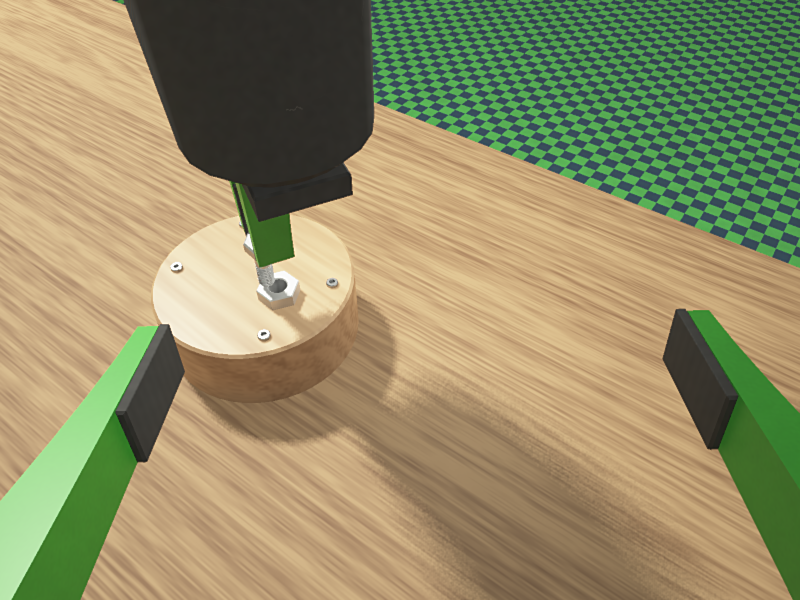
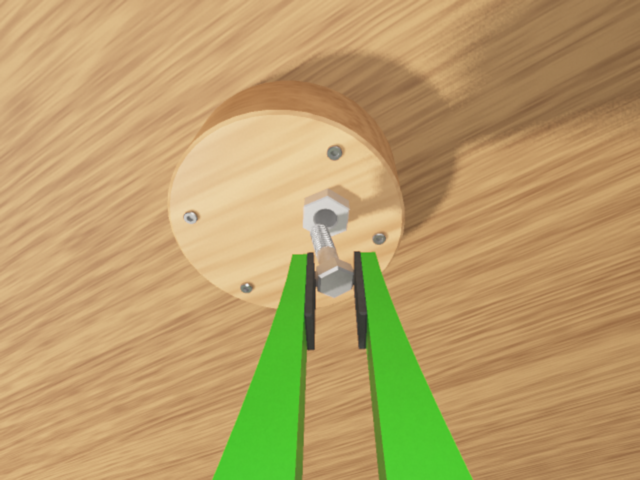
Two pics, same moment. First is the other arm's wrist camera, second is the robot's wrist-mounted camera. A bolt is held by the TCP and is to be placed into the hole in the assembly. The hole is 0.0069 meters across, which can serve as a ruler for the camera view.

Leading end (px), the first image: x=266, y=280
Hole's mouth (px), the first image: x=277, y=285
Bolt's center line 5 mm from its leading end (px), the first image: x=265, y=272
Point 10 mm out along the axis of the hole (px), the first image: x=273, y=265
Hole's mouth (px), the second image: x=325, y=219
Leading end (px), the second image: x=319, y=231
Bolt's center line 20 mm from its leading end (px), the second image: x=332, y=272
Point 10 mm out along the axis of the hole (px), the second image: x=324, y=238
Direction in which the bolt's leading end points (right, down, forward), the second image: [-0.18, -0.56, 0.81]
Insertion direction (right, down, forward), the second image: [0.04, -0.58, 0.81]
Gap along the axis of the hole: 2 mm
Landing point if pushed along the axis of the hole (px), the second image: x=319, y=227
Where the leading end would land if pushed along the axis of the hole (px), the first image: x=267, y=284

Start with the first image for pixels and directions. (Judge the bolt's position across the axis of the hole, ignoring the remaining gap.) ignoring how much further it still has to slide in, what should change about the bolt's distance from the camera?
make it closer

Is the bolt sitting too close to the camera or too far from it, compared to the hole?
Too far

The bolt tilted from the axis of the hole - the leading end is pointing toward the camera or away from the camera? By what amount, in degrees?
Away, 13°

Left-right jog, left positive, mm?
-3 mm

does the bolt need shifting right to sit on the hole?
yes
